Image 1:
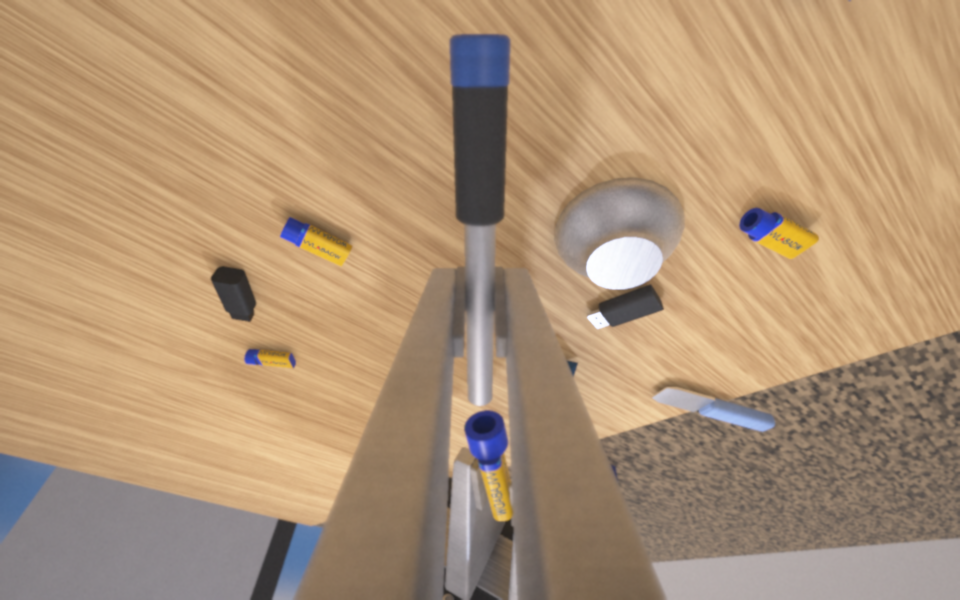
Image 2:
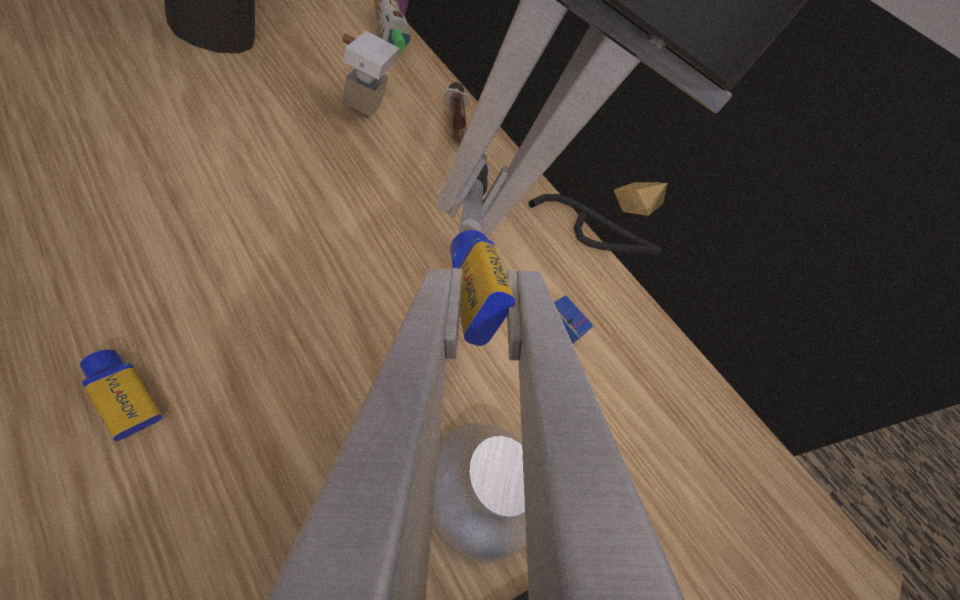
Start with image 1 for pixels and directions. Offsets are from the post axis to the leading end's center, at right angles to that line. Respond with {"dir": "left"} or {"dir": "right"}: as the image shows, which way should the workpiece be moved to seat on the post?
{"dir": "left"}

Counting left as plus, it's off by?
-1.1 mm

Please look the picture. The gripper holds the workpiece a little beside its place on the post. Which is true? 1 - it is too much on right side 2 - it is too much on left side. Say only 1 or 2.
1

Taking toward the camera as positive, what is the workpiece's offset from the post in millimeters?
-1.0 mm

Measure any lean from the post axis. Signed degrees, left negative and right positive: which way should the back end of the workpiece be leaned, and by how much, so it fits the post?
-10.5°
